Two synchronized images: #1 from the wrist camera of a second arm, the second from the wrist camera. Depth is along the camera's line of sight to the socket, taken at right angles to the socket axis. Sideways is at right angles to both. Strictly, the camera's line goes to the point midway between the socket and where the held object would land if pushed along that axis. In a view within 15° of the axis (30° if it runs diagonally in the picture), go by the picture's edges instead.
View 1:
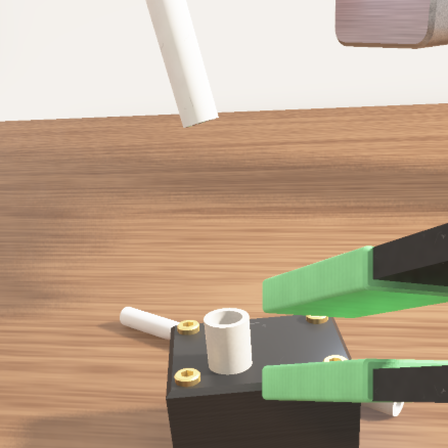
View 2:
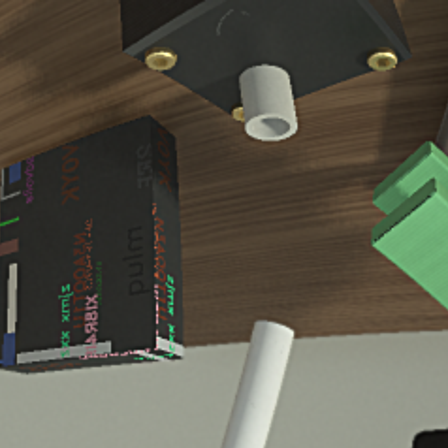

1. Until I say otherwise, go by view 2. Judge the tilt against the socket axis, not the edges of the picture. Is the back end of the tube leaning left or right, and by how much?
Left, 16°
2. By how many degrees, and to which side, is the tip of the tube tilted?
16° to the right
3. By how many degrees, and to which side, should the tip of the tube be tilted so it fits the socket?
16° to the left
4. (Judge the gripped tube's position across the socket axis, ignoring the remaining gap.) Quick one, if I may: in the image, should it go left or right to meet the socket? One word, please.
right
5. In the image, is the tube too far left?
Yes
